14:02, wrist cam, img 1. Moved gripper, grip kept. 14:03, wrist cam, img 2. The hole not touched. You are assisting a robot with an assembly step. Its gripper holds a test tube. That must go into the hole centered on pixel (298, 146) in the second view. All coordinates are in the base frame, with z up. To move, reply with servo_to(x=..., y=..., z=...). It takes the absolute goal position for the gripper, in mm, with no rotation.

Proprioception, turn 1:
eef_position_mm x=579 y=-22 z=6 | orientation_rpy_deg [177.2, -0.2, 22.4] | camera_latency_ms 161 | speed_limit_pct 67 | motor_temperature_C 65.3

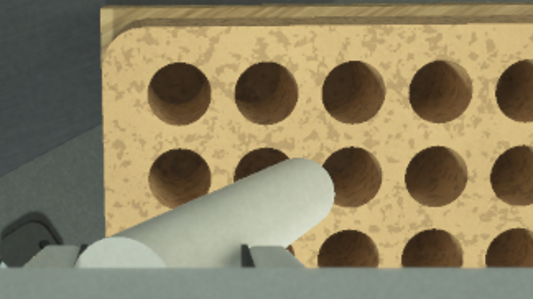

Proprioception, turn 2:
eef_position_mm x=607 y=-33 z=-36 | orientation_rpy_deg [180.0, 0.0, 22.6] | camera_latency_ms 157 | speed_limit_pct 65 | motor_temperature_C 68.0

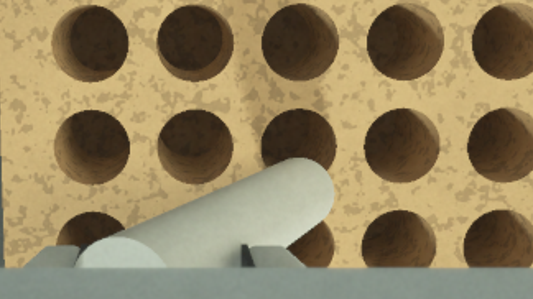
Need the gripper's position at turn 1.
x=579 y=-22 z=6
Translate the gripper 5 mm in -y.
servo_to(x=607, y=-38, z=-36)
